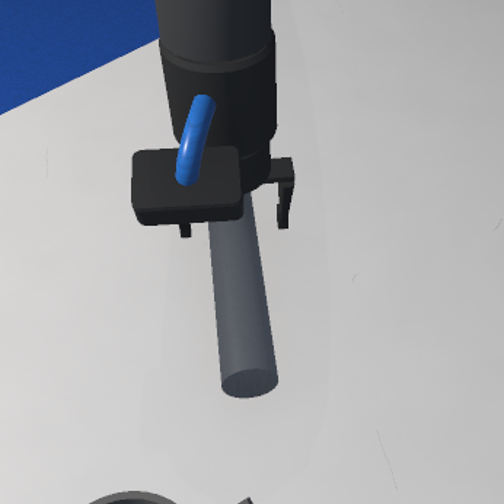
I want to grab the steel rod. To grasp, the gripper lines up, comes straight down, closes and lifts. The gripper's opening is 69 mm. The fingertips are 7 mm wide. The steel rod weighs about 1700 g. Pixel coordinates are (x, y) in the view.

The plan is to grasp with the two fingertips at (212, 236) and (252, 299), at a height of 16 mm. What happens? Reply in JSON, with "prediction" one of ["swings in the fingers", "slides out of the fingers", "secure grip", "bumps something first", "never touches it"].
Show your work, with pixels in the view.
Way in: a finger hits the steel rod at (246, 285).
Answer: {"prediction": "bumps something first"}
